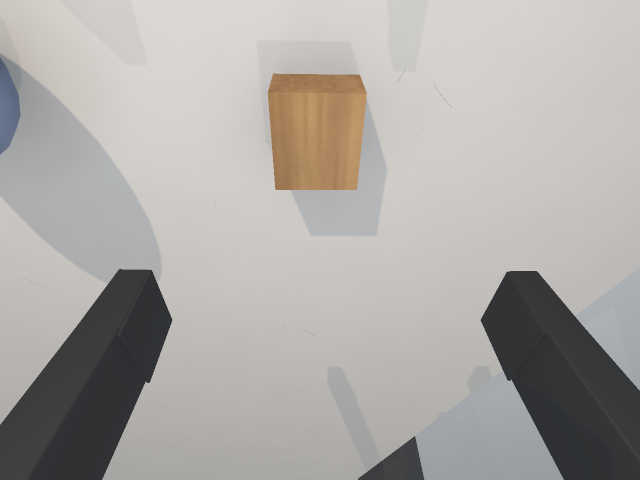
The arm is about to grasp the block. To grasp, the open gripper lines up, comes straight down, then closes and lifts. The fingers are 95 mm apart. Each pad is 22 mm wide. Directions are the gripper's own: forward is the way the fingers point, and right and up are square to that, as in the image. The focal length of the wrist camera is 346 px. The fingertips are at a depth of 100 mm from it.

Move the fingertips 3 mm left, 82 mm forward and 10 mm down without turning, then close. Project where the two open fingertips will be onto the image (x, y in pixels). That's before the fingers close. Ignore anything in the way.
[216, 177] and [411, 180]

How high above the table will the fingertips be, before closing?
11 mm

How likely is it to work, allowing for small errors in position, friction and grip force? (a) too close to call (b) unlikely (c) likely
c

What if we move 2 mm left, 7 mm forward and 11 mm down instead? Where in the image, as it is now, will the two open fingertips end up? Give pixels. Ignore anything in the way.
[171, 302] and [465, 303]

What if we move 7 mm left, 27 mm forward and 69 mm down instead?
[205, 346] and [405, 345]

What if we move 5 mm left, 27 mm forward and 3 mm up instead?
[171, 226] and [450, 229]

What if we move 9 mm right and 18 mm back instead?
[178, 353] and [556, 351]

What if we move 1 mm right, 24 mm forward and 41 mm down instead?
[211, 316] and [439, 316]

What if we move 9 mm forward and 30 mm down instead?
[193, 330] and [453, 330]
